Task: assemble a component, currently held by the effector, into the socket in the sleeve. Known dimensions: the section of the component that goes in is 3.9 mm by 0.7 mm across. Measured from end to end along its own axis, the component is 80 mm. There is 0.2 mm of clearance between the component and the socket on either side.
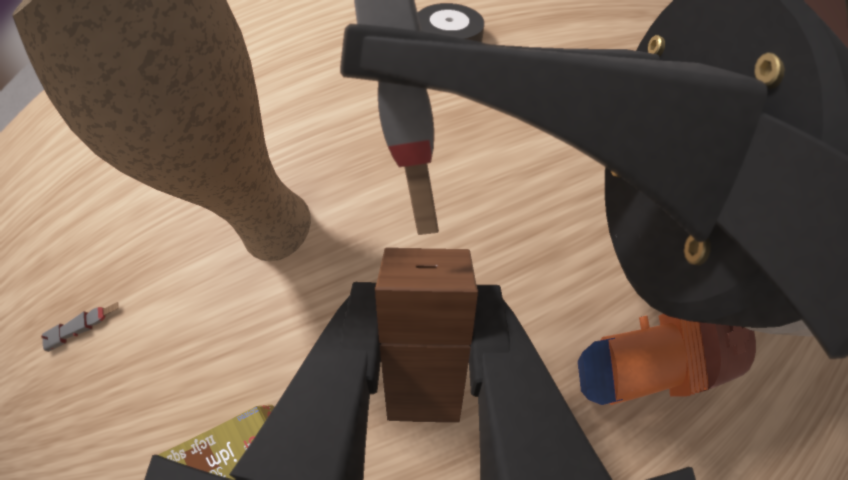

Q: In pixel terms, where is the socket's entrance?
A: [426, 266]
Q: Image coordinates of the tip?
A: [428, 233]
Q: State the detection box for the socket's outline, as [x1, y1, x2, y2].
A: [416, 264, 437, 268]
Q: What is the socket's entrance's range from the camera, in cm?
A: 7.1 cm
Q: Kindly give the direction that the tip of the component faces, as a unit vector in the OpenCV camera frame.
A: [0.17, 0.88, 0.45]
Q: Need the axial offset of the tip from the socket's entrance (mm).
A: 9
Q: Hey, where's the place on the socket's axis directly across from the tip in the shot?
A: [427, 224]
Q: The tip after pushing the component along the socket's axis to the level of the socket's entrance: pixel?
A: [427, 276]
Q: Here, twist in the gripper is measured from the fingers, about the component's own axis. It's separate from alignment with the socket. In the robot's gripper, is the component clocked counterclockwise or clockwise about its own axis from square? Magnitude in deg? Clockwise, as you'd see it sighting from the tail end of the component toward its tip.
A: 1° counterclockwise
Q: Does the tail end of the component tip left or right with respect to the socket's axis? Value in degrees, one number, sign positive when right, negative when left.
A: -10
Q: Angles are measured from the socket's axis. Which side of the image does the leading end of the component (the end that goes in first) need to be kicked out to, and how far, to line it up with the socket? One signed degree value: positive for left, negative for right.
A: 10°
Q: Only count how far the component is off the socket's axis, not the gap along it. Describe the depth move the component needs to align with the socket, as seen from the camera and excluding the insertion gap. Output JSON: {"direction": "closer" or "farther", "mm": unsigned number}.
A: {"direction": "farther", "mm": 3}
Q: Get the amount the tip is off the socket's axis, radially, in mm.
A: 3
